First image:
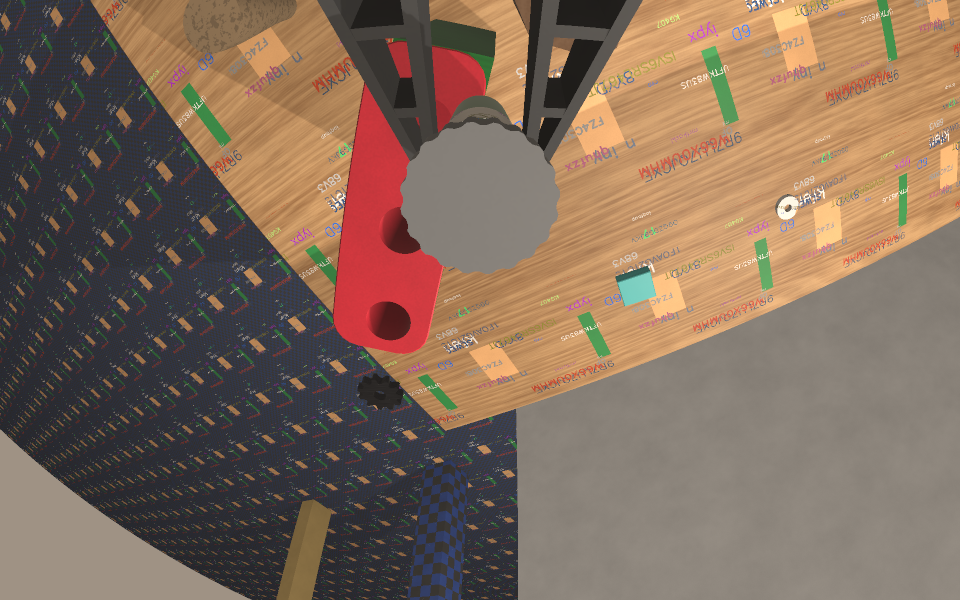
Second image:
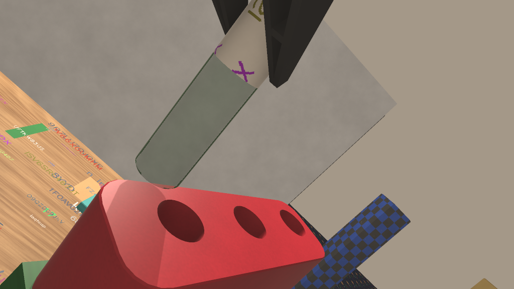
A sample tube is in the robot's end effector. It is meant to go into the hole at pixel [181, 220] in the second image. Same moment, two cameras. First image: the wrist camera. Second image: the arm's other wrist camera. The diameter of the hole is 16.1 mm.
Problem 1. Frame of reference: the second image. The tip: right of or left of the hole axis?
left
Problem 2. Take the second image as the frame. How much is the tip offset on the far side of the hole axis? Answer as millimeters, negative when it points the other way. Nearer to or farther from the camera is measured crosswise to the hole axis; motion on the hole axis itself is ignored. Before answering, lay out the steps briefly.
Tip at (157, 172), hole at (181, 220)
Gap along the axis ≈ 3.7 mm
Pushed straight in, it lands at (150, 181)
Its miss has a component of 12.5 px away from the camera
Scale that way ≈ 1.87 px/mm
Offset = 12.5 / 1.87 = 6.7 mm
=> 6.7
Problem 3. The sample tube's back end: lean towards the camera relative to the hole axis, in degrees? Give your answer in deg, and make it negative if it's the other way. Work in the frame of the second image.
0
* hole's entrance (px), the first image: (425, 124)
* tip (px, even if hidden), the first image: (479, 121)
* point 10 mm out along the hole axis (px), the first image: (420, 128)
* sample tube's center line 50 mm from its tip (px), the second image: (260, 38)
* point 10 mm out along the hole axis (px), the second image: (201, 196)
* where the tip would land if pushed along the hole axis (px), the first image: (479, 120)
